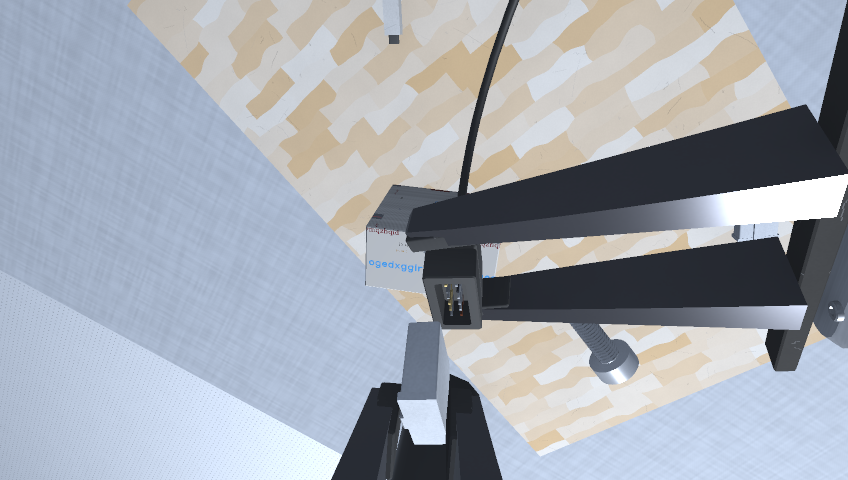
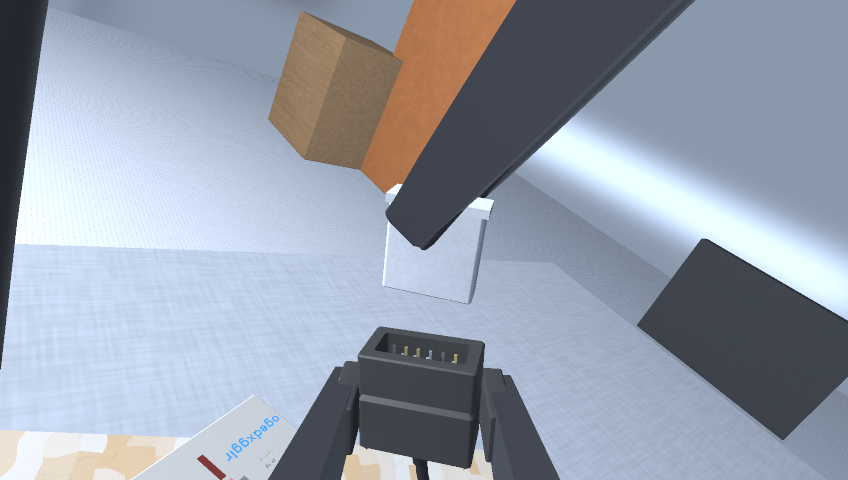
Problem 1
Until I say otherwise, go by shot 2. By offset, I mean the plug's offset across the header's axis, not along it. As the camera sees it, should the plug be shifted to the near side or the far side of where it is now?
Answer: the near side
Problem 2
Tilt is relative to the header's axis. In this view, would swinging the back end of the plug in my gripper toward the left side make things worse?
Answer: No
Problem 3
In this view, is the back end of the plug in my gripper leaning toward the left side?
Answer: No
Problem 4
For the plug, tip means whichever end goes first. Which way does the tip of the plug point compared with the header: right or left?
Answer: Left
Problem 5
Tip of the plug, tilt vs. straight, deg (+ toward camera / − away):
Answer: -3°
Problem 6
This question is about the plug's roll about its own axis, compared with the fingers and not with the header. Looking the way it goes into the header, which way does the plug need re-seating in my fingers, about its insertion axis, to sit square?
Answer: Clockwise
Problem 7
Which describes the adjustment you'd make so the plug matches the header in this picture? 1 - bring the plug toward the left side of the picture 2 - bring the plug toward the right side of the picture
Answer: 1
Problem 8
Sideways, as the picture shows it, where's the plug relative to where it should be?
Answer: Too far right
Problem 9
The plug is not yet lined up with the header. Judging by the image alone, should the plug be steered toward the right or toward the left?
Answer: Toward the left
